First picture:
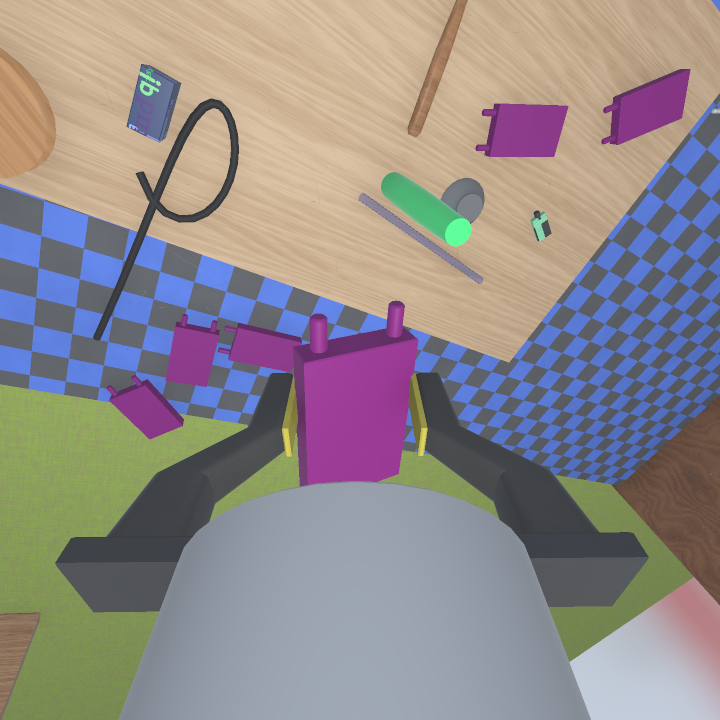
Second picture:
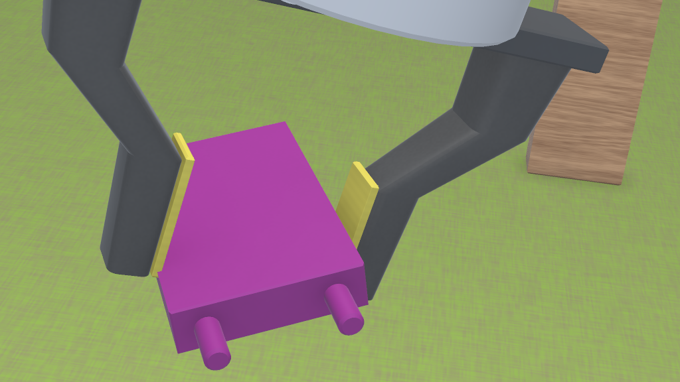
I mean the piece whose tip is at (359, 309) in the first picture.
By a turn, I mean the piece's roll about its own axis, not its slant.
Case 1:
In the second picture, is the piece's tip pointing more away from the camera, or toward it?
Toward
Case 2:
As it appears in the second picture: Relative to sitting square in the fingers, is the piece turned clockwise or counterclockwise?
Counterclockwise
